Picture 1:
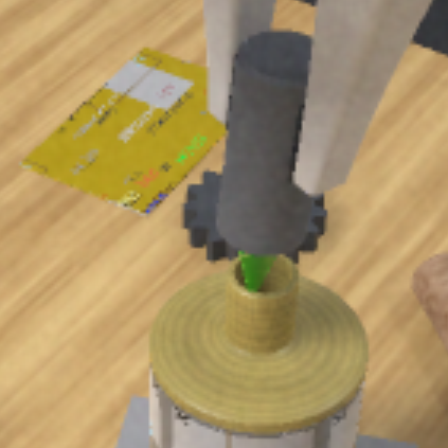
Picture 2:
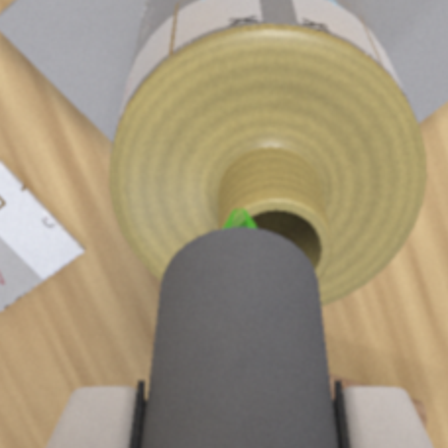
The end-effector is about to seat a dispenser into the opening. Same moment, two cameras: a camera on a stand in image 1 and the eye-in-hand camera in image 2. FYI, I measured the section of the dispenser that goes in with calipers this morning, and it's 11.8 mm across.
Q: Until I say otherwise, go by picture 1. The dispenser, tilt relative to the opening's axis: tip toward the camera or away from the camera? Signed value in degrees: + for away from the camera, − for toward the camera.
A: -2
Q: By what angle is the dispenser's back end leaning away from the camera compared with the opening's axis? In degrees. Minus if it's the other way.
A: 2
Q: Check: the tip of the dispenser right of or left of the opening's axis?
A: Left
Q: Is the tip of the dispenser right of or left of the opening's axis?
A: Left
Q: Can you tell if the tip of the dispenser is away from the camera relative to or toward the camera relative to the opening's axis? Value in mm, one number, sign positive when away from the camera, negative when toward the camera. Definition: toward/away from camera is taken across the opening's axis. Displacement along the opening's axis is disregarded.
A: -8.9
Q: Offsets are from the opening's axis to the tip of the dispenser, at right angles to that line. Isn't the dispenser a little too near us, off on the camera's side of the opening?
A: Yes
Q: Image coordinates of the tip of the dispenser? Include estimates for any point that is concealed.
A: [252, 289]
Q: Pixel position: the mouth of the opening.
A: [263, 273]
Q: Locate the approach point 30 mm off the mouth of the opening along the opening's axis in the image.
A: [270, 169]
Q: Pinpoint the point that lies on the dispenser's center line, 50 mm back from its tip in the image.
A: [280, 101]
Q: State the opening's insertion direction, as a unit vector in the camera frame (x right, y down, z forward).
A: [0.00, 0.70, 0.72]
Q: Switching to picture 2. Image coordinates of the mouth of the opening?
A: [275, 250]
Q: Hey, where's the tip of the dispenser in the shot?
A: [239, 215]
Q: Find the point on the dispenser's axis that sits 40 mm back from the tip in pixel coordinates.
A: [239, 424]
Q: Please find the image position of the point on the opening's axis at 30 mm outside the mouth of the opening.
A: [289, 382]
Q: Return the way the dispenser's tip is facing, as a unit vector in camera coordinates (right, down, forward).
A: [0.00, -0.43, 0.90]
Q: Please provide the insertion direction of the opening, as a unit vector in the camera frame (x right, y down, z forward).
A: [-0.02, -0.37, 0.93]
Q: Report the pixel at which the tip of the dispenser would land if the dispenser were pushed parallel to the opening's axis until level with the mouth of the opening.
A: [239, 204]
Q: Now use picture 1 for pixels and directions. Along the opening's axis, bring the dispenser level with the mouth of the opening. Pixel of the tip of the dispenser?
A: [251, 299]
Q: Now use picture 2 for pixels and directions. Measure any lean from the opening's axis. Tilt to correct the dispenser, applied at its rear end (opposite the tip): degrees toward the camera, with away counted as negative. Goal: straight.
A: 4°
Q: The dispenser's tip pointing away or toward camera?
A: toward
